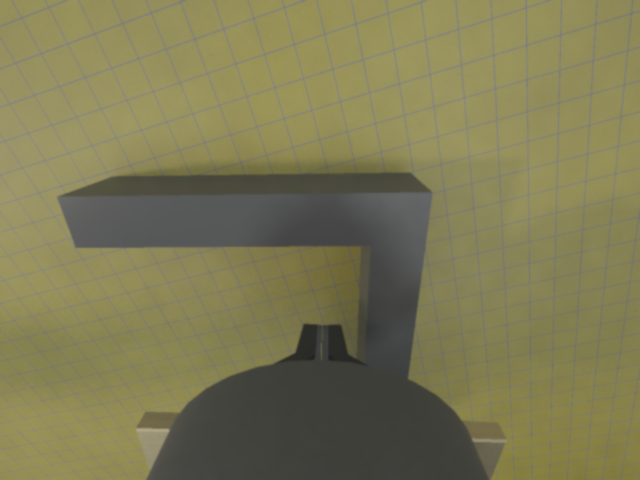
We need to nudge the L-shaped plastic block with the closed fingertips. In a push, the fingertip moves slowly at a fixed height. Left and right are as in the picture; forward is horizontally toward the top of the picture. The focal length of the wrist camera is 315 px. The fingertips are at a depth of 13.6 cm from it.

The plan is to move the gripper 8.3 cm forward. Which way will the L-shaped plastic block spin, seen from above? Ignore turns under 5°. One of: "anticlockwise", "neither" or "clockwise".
neither

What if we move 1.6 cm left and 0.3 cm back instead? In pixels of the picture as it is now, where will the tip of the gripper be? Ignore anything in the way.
[284, 340]

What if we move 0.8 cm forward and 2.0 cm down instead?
[322, 293]
